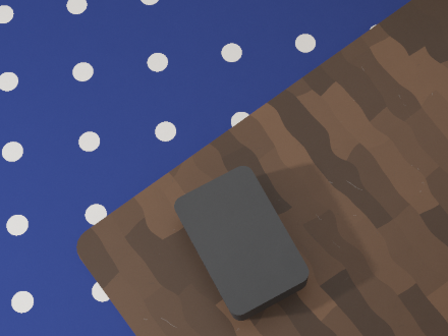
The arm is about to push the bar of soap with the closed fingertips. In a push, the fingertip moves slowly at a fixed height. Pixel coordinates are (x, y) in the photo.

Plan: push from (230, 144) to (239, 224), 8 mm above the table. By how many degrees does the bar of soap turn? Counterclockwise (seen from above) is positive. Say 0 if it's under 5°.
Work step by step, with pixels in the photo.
In the photo, it goes mostly down.
The center of mass is at (242, 243).
The push's line passes through the center of mass.
Pushing down, through the center of mass, slides it with almost no turn.
Answer: 0
